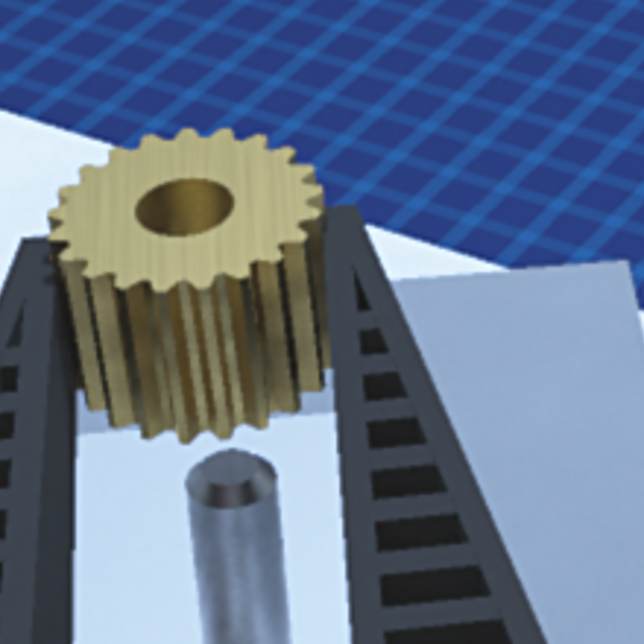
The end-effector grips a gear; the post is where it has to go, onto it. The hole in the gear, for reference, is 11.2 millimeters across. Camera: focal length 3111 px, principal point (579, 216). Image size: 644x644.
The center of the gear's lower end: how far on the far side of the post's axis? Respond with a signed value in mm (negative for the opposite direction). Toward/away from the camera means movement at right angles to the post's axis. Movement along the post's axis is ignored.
0.6
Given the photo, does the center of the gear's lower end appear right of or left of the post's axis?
left
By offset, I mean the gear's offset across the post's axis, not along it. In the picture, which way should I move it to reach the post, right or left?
right
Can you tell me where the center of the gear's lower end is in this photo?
(207, 357)
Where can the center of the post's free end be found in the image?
(229, 466)
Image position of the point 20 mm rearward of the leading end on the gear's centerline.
(186, 217)
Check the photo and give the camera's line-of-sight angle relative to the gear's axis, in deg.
52°
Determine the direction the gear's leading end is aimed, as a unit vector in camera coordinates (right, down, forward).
[0.04, 0.80, 0.59]
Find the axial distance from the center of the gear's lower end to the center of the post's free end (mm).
15.9 mm
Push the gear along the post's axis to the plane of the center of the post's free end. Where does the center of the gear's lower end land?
(218, 464)
